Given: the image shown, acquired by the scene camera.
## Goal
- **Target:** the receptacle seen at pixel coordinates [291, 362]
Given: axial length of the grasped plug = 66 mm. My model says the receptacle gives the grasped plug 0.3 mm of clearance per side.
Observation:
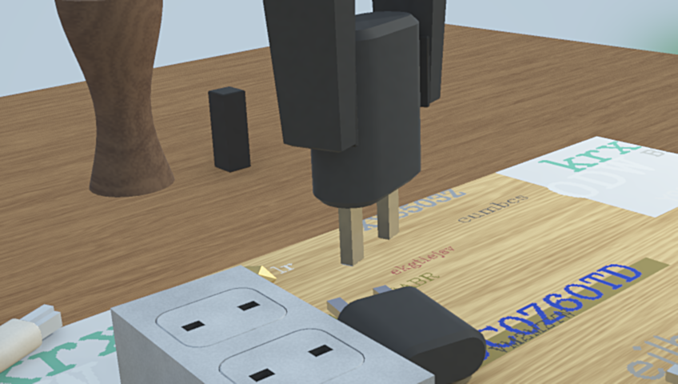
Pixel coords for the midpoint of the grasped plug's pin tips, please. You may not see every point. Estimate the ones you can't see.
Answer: [371, 248]

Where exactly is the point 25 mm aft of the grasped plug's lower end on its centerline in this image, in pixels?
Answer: [368, 167]

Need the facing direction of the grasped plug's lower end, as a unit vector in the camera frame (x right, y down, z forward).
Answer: [0.04, 0.95, 0.32]

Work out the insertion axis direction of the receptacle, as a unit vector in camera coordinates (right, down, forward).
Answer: [0.04, 0.94, 0.34]

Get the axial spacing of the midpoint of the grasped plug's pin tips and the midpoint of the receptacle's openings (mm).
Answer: 37 mm

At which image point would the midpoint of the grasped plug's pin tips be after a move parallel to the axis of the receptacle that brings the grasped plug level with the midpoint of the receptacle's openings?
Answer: [374, 361]

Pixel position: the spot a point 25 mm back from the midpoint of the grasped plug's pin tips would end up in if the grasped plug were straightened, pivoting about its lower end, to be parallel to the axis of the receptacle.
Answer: [368, 167]

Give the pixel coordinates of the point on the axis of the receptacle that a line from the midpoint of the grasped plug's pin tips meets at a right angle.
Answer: [284, 250]

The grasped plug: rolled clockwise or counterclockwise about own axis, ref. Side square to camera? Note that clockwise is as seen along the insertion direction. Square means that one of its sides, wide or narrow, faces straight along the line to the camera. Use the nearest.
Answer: Clockwise

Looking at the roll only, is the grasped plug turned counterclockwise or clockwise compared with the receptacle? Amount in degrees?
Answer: Counterclockwise, 22°

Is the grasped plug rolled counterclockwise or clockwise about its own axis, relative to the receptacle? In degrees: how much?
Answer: Counterclockwise, 22°

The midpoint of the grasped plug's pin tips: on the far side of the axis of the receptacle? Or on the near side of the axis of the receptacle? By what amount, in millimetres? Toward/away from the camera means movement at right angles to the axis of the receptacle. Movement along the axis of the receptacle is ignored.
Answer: Near side, 2 mm

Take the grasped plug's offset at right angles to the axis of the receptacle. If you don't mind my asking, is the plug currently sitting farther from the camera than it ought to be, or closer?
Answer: closer
